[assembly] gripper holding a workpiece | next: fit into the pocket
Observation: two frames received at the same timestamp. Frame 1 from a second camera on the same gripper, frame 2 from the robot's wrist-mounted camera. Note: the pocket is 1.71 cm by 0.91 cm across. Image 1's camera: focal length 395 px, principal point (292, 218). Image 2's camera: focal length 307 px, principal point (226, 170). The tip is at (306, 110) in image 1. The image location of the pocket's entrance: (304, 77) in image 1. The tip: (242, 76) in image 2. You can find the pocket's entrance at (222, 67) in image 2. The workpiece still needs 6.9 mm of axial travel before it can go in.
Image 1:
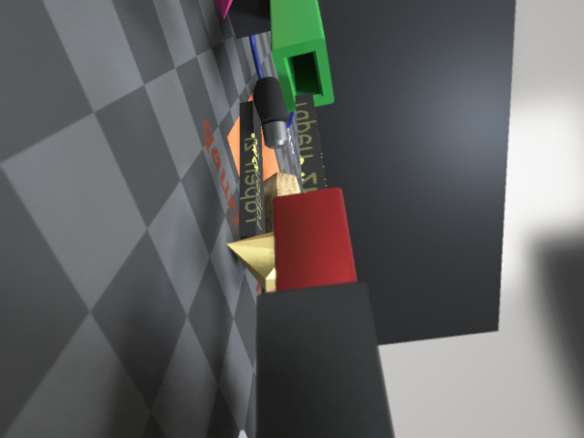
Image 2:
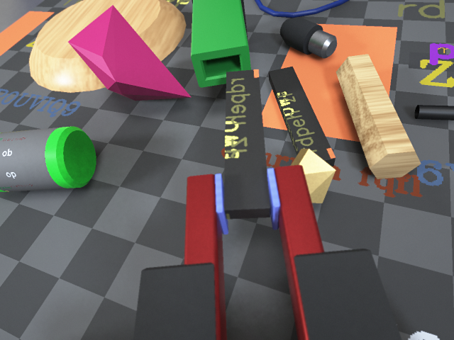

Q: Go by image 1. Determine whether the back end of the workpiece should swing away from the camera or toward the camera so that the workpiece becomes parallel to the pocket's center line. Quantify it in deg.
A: Away, 3°
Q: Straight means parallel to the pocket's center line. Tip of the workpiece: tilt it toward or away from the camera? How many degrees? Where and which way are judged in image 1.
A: Toward, 3°
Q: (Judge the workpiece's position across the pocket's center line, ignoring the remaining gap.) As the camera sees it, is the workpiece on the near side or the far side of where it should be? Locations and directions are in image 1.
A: the far side
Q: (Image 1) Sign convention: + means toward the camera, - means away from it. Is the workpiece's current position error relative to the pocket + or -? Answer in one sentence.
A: The error is -.
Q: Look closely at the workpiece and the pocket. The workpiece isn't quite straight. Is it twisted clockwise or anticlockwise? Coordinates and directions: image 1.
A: clockwise
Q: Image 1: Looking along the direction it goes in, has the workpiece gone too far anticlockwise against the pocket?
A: No
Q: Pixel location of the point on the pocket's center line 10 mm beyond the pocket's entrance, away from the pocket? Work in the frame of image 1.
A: (306, 94)
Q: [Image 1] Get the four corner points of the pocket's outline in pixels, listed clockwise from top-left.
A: (286, 59), (313, 53), (320, 95), (296, 100)
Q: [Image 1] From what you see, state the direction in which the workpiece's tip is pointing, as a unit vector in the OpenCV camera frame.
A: [-0.04, -0.76, 0.65]
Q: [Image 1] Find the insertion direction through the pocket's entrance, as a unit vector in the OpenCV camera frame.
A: [-0.05, -0.80, 0.60]
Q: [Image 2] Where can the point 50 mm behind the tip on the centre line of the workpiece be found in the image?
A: (245, 162)
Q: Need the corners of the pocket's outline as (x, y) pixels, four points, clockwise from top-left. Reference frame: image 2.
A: (202, 62), (239, 56), (241, 73), (206, 78)
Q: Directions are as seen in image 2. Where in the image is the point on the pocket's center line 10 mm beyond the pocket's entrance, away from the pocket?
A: (223, 80)
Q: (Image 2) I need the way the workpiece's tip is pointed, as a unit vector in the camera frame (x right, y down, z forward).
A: [0.01, -0.80, 0.60]
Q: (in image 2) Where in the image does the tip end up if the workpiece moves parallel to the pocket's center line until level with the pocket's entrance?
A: (241, 67)
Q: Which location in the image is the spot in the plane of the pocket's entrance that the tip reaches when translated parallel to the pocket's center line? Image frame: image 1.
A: (305, 99)
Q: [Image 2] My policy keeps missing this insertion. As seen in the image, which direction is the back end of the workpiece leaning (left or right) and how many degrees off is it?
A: Left, 3 degrees
